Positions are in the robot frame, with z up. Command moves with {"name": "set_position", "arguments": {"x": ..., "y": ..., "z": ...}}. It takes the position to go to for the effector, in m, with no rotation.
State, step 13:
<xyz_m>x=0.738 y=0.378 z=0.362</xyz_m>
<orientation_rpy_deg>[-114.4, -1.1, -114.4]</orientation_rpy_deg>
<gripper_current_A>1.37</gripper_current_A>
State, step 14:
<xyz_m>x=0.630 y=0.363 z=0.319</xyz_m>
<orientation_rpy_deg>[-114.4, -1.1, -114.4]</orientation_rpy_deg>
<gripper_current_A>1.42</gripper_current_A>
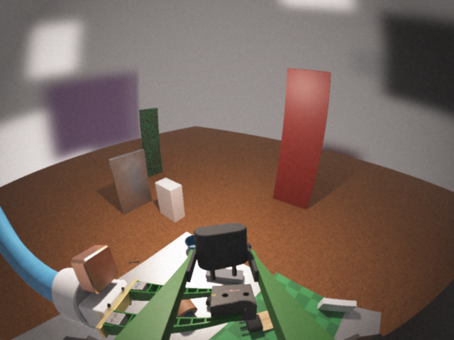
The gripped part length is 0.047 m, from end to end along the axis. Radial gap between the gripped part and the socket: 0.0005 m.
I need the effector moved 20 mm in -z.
{"name": "set_position", "arguments": {"x": 0.630, "y": 0.363, "z": 0.299}}

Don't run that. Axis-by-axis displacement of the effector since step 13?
x=-0.108 y=-0.015 z=-0.043
